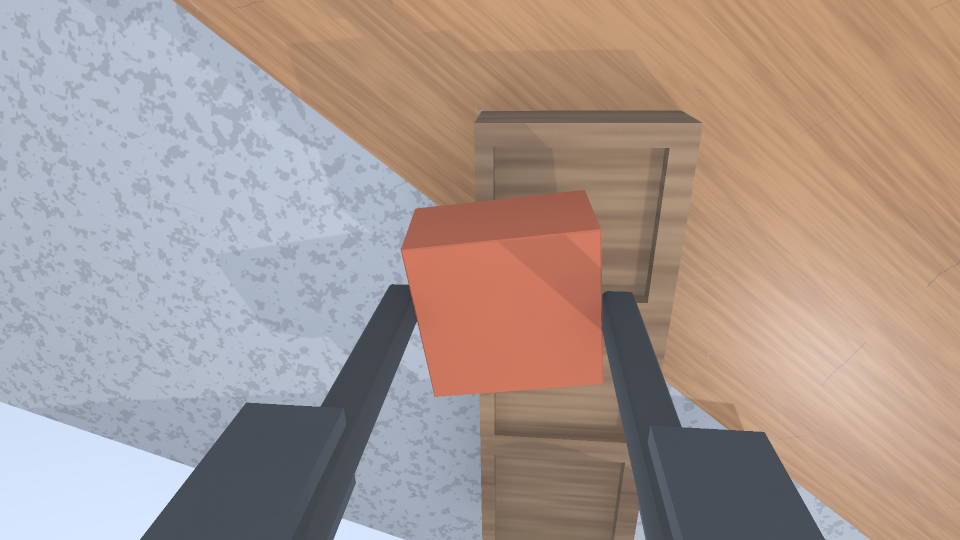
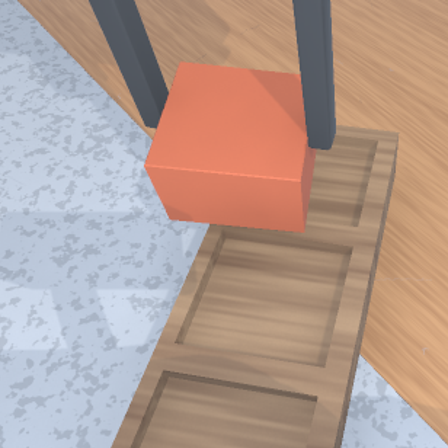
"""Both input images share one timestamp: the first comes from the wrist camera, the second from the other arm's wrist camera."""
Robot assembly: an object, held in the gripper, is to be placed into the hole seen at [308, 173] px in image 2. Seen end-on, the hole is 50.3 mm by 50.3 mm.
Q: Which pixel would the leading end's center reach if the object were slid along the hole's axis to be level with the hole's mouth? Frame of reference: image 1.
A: (508, 263)
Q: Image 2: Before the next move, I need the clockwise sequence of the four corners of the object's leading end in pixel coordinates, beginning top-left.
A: (198, 123), (318, 136), (304, 233), (170, 220)
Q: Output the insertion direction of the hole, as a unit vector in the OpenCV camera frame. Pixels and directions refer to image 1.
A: [0.10, -0.43, 0.90]
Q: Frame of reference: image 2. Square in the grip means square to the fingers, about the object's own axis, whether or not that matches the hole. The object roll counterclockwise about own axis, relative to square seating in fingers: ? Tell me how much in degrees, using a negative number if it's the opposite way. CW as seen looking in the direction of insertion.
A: 6
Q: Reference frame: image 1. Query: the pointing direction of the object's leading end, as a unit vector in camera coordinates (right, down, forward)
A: [0.03, -0.49, 0.87]
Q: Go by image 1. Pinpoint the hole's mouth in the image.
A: (574, 229)
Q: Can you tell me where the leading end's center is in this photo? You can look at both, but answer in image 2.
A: (248, 175)
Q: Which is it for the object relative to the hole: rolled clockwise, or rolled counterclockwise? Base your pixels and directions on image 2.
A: counterclockwise
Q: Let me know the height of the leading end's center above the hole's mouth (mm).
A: 6
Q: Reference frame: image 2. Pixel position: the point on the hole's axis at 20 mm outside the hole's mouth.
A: (303, 130)
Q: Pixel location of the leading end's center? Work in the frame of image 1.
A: (507, 272)
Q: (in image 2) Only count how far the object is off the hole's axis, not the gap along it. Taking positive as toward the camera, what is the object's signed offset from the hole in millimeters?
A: +4 mm
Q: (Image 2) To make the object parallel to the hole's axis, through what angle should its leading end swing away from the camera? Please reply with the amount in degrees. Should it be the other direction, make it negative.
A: -6
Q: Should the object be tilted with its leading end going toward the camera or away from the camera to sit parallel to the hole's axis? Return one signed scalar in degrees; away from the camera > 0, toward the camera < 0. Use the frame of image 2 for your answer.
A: -6
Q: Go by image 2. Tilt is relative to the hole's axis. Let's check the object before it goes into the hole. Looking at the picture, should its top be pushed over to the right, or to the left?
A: Left
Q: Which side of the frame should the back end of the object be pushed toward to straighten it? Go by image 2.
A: Left
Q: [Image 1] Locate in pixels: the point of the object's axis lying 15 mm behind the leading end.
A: (508, 297)
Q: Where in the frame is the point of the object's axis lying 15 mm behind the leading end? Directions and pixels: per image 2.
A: (242, 145)
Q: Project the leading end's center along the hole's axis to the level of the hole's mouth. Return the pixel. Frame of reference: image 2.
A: (252, 187)
